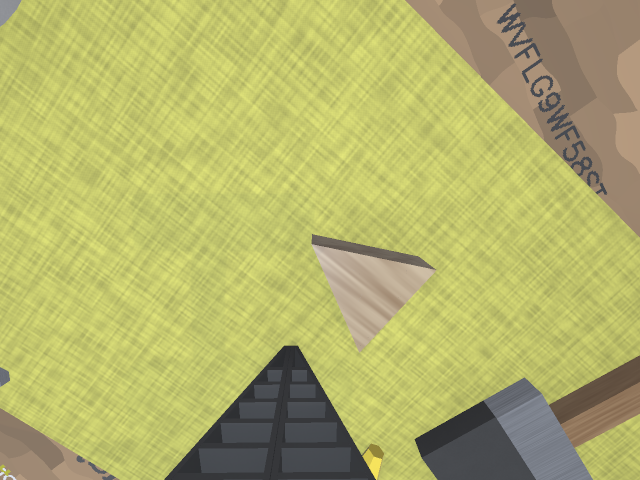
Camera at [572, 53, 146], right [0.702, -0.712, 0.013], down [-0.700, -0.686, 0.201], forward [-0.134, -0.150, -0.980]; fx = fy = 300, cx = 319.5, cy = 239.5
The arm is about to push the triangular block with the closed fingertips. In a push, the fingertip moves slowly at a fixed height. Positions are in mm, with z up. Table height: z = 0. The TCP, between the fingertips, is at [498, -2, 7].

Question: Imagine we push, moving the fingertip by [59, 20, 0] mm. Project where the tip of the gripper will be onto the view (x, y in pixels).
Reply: [345, 251]

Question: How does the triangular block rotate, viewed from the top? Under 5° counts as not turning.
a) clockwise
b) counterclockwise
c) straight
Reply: a
